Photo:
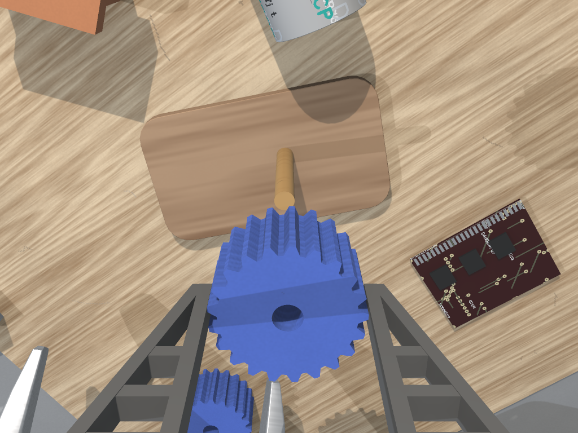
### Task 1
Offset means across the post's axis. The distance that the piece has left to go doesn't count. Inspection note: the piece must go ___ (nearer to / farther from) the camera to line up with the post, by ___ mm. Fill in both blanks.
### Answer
Nearer to, 1.4 mm
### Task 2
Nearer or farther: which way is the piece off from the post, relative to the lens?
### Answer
Farther
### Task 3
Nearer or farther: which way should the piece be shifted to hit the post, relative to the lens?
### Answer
Nearer
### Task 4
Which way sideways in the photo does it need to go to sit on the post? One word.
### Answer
left
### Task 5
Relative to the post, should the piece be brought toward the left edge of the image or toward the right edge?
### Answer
It should be brought toward the left edge.
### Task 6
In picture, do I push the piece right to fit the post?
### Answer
No
